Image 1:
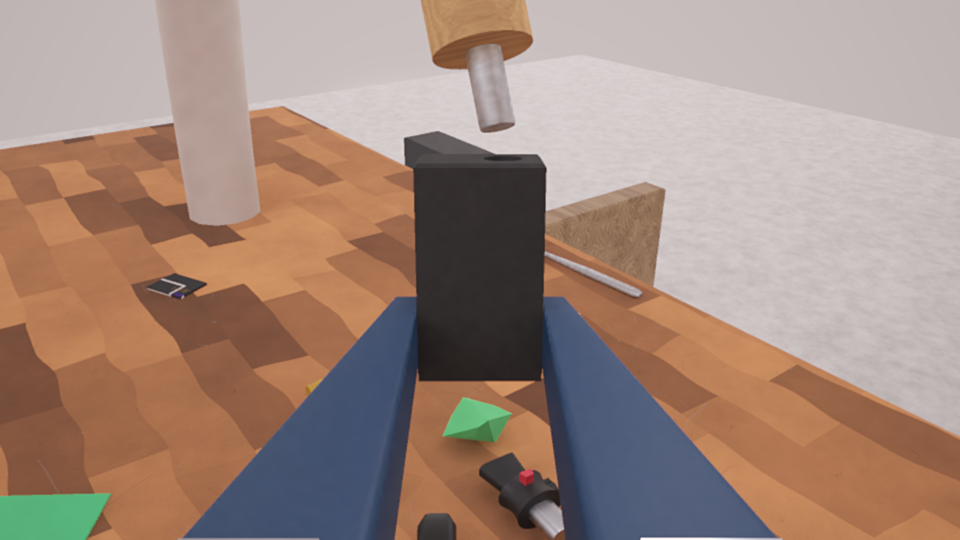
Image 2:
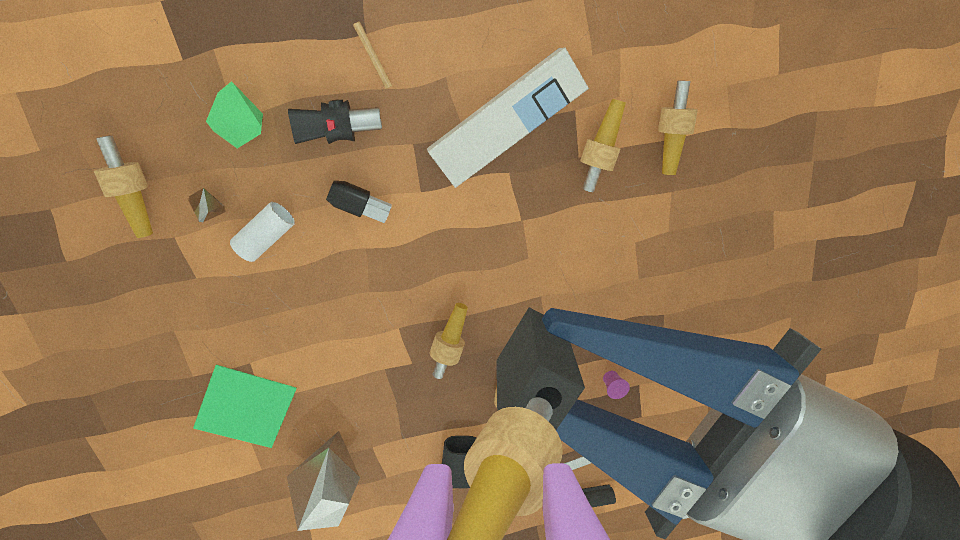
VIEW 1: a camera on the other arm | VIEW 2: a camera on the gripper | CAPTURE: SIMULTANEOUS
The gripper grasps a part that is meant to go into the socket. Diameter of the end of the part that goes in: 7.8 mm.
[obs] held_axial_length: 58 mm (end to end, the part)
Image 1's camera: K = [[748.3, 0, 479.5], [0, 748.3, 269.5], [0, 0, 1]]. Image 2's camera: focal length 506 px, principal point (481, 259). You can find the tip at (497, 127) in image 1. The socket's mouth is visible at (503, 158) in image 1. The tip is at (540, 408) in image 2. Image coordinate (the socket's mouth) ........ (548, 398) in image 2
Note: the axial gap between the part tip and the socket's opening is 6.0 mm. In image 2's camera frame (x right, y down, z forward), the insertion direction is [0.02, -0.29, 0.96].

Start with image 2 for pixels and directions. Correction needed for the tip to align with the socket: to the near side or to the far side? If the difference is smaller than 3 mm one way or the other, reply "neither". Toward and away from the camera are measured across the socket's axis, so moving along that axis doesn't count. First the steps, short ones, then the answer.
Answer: Image 2: tip at (540, 408), socket at (548, 398)
Image 1: tip at (497, 127), socket at (503, 158)
Let g be the gap along the axis, d the offset away from image 2's camera, and s the offset to the right in image 2
s ≈ -3.0 mm
In image 2 it looks 2.4 mm out along the axis: 0.54 g + 0.84 d + 0.01 s = 2.4
In image 1 it looks 6.4 mm out along the axis: 0.99 g - 0.09 d - 0.1 s = 6.4
Solving: g = 6.1 mm, d = -1.0 mm
Answer: neither
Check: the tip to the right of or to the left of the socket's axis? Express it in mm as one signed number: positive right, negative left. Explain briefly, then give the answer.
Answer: Tip at (540, 408), socket at (548, 398)
Gap along the axis ≈ 6.0 mm
Pushed straight in, it lands at (538, 397)
Its miss has a component of 9.6 px left
Scale that way ≈ 3.23 px/mm
Offset = 9.6 / 3.23 = 3.0 mm
Answer: -3.0
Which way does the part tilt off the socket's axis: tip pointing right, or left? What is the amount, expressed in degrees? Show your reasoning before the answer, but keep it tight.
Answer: Tip at (540, 408)
30 mm back along its center line: (506, 475)
If it were straight, that would be at (551, 479)
The difference has a component of 44.4 px left
At about 4.08 px/mm, that's 44.4 / 4.08 = 10.9 mm
Its tail end leans asin(10.9 / 30) = 21° that way, so its tip points right
Answer: 21° right
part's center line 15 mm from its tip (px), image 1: (484, 58)
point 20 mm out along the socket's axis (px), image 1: (503, 59)
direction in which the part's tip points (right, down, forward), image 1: [0.19, 0.98, -0.04]
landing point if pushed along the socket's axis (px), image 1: (497, 156)
